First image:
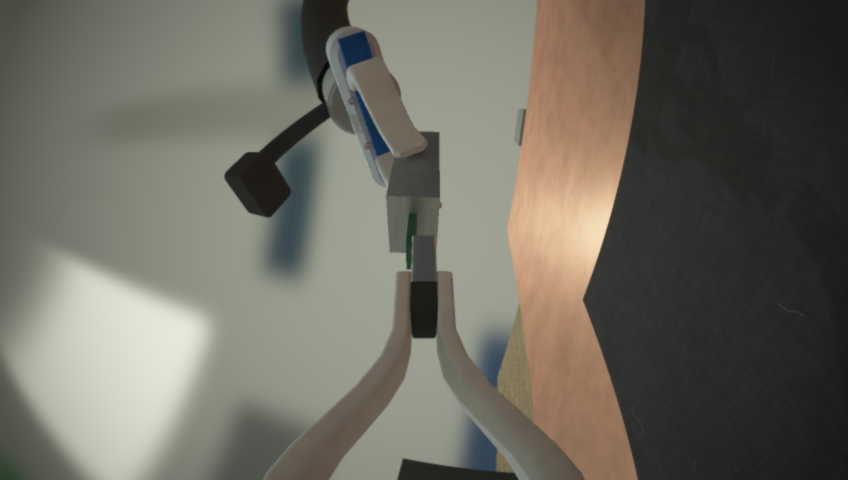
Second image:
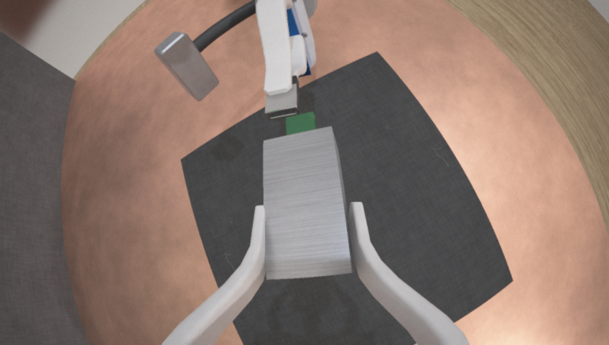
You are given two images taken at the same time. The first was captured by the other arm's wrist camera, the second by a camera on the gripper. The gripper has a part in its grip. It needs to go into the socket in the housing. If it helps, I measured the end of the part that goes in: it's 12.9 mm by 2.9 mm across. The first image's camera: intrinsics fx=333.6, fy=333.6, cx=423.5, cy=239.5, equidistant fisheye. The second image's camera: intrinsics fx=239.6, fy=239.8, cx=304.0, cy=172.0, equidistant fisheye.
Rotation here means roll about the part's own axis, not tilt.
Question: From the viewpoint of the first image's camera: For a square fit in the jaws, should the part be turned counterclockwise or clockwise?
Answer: Counterclockwise
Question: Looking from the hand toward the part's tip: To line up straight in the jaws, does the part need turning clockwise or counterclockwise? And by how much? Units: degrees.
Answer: 13 degrees clockwise
